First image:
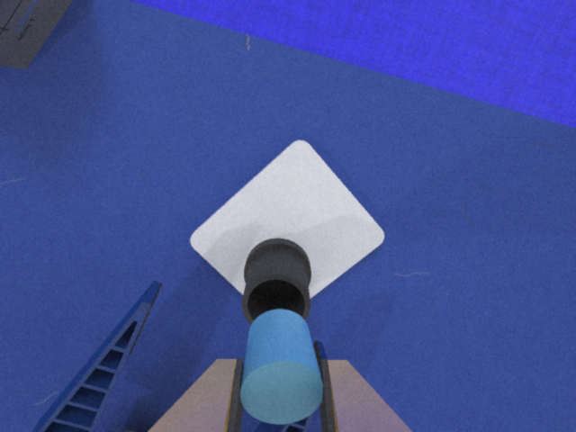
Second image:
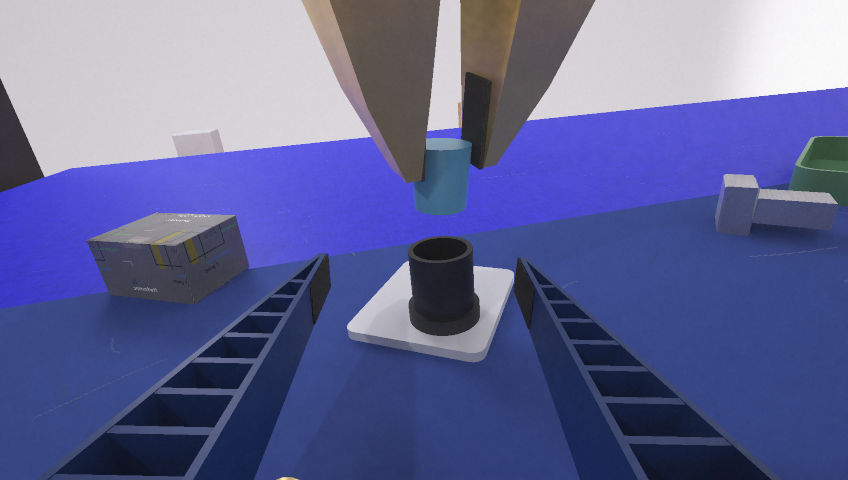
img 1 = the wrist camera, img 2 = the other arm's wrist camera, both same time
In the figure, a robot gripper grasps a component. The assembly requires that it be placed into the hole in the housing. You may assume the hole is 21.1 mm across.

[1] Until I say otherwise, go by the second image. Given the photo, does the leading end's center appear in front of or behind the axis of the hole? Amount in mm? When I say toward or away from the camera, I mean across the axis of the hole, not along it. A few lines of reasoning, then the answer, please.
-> The second image: leading end at (440, 206), hole at (440, 248)
The first image: leading end at (279, 334), hole at (276, 305)
Let g be the gap along the axis, d the offset away from the second image's camera, and s the offset to the right in the second image
s ≈ 1.2 mm
In the second image it looks 15.8 mm out along the axis: 0.91 g + 0.41 d = 15.8
In the first image it looks 9.0 mm out along the axis: 0.53 g - 0.77 d + 0.36 s = 9.0
Solving: g = 17.1 mm, d = 0.6 mm
So: 0.6 mm behind
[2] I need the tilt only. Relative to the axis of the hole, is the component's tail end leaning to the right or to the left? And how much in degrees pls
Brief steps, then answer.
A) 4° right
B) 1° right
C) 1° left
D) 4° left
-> Leading end at (440, 206)
20 mm back along its center line: (440, 152)
If it were straight, that would be at (436, 152)
The difference has a component of 4.1 px to the right
At about 2.82 px/mm, that's 4.1 / 2.82 = 1.5 mm
Its tail end leans asin(1.5 / 20) = 4° that way, so its leading end points to the left
So: A
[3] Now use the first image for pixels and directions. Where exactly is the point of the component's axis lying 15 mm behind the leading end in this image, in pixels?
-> (281, 370)
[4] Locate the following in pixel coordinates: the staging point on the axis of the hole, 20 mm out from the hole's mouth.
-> (274, 340)
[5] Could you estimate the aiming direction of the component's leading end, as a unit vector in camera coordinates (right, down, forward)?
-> [-0.06, -0.36, 0.93]
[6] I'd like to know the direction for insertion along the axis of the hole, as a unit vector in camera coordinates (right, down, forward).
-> [0.00, -0.31, 0.95]
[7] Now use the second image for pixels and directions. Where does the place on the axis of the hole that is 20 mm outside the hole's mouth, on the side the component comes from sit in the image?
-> (436, 199)
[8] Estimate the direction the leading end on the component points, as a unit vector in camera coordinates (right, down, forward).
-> [0.01, 0.91, 0.41]
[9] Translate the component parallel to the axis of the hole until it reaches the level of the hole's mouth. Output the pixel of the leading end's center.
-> (443, 247)
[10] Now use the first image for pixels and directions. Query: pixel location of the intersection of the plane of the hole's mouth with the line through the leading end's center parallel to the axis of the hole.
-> (279, 305)
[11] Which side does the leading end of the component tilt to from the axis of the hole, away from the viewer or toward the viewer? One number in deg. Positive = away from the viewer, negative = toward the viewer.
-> -3
